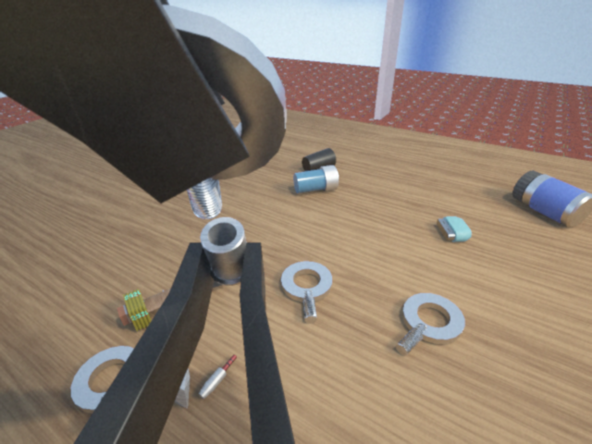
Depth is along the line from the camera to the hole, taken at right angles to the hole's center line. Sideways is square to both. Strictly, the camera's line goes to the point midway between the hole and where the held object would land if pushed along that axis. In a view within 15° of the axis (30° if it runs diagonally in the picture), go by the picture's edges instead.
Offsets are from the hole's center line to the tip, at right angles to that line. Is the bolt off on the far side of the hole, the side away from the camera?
Yes
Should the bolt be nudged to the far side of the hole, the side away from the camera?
No
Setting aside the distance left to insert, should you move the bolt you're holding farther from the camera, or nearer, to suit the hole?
Nearer
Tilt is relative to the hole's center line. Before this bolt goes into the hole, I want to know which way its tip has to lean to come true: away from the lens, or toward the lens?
Toward the lens
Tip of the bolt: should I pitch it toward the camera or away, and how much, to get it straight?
Toward, 11°
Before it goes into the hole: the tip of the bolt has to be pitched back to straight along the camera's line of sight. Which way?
Toward the lens
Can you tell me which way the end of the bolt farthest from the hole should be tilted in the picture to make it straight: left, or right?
Left
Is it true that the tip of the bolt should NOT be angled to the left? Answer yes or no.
yes
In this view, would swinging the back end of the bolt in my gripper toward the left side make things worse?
No
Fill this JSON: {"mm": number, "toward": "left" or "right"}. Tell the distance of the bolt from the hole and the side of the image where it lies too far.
{"mm": 2.1, "toward": "left"}
